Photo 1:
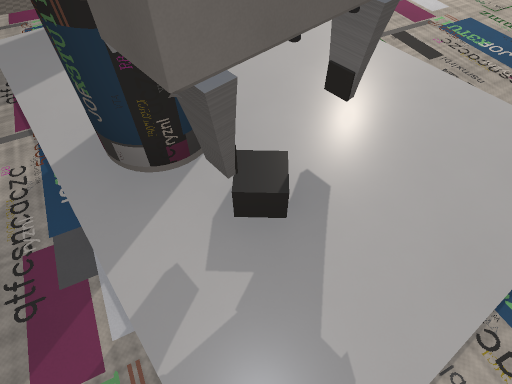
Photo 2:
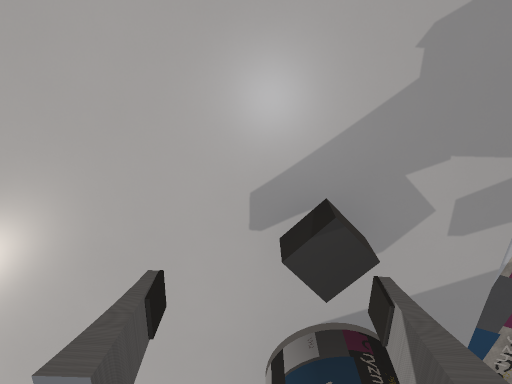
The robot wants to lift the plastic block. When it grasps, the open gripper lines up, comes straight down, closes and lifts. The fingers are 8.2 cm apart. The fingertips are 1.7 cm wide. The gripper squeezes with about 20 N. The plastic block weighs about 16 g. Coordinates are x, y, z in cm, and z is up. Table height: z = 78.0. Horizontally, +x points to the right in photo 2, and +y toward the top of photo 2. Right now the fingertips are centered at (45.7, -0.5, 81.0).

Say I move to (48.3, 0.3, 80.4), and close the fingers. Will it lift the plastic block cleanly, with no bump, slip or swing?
No

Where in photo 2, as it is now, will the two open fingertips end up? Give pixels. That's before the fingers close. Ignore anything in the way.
(231, 262) and (431, 268)

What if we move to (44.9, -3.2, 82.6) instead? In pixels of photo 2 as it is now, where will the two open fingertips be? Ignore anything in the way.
(142, 371) and (355, 378)

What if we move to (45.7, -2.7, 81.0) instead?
(170, 331) and (364, 337)

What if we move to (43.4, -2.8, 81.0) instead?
(118, 334) and (310, 339)

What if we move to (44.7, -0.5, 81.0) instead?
(142, 287) and (347, 293)

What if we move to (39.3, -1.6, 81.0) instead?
(13, 308) and (211, 314)
